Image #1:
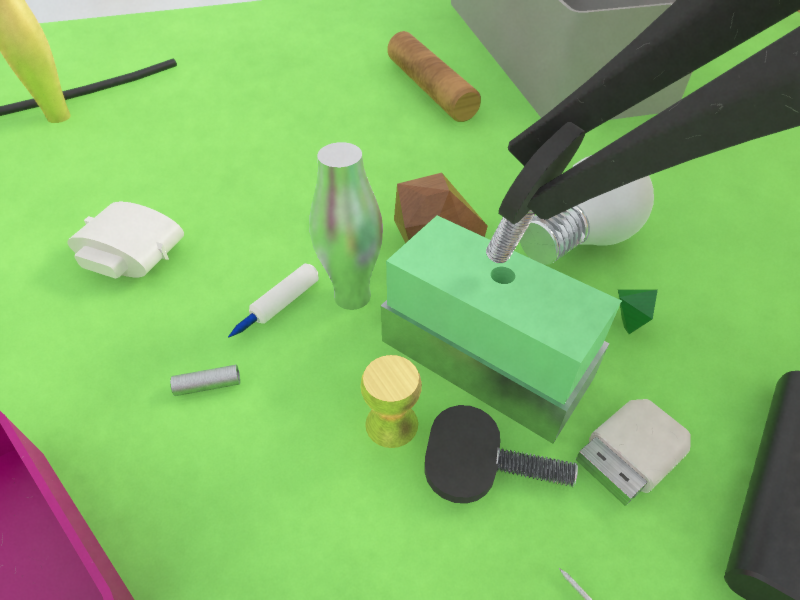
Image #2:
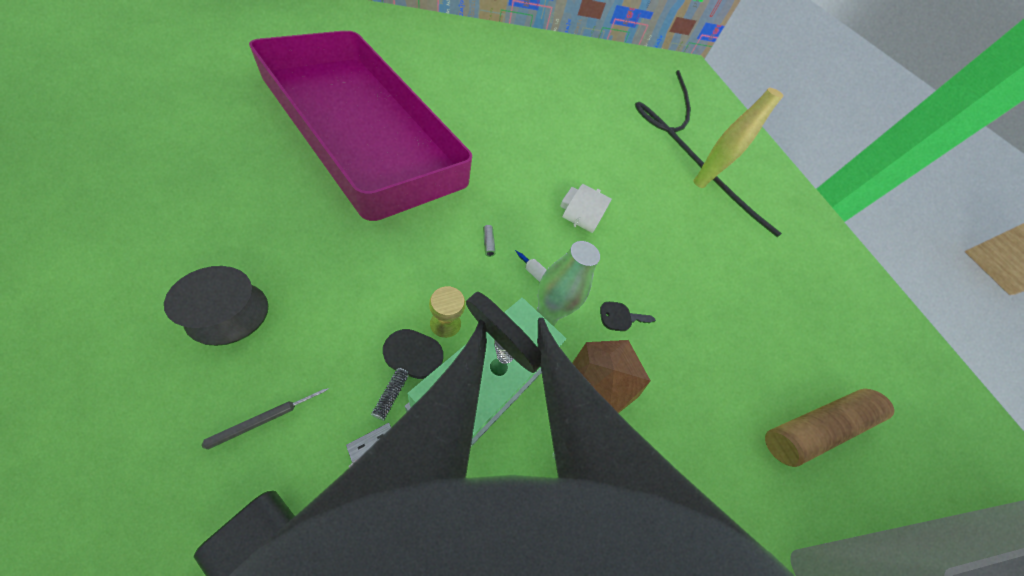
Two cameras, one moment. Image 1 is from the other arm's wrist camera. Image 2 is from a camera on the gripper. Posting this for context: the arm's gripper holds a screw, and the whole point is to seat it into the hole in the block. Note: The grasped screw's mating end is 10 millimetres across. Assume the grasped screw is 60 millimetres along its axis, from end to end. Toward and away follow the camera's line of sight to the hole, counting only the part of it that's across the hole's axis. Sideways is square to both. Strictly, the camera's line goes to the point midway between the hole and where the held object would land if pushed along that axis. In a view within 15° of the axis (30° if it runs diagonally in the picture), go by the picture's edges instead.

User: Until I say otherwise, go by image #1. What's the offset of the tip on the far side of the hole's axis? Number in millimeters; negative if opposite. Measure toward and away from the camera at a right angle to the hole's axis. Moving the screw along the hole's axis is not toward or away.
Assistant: 0.6

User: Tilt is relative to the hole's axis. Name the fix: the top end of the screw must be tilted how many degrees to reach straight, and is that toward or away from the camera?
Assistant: 7 degrees away from the camera

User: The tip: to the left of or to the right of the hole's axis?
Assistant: Left

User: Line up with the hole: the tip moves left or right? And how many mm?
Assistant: Right, 3.7 mm
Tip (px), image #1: (497, 254)
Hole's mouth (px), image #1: (502, 275)
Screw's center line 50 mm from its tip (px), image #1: (548, 163)
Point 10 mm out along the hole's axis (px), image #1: (506, 257)
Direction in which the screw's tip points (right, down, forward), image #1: [-0.19, 0.52, 0.83]
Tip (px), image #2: (505, 354)
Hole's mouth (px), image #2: (498, 366)
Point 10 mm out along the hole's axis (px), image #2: (502, 360)
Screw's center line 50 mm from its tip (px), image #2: (503, 328)
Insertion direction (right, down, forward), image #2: [-0.20, 0.52, 0.83]
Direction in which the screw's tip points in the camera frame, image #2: [0.00, 0.39, 0.92]
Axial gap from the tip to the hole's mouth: 10.4 mm
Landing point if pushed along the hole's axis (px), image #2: (502, 361)
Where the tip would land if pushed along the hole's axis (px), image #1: (494, 272)
